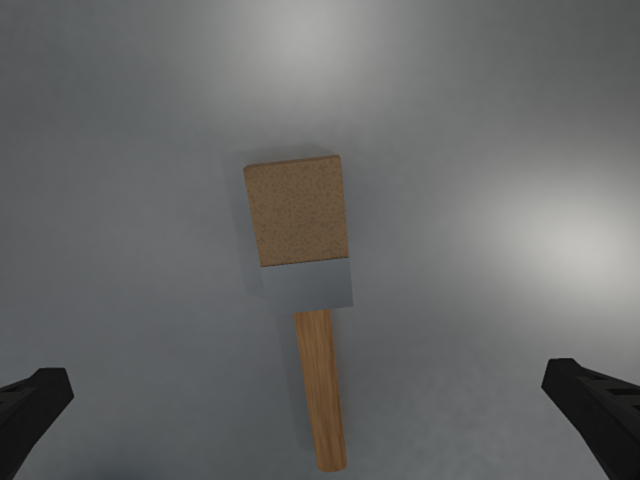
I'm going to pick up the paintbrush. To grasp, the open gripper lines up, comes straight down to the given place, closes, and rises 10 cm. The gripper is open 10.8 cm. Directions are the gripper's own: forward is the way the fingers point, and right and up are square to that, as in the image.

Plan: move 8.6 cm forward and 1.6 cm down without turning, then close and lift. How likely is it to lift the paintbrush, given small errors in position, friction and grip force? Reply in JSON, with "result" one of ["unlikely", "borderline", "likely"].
{"result": "likely"}

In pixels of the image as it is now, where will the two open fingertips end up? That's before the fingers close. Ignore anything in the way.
[197, 277] and [422, 274]

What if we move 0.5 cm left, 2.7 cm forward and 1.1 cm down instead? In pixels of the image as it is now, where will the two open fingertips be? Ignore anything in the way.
[120, 346] and [466, 340]

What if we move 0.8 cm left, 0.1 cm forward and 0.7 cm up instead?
[30, 355] and [515, 346]

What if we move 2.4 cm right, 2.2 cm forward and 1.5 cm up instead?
[200, 275] and [589, 271]
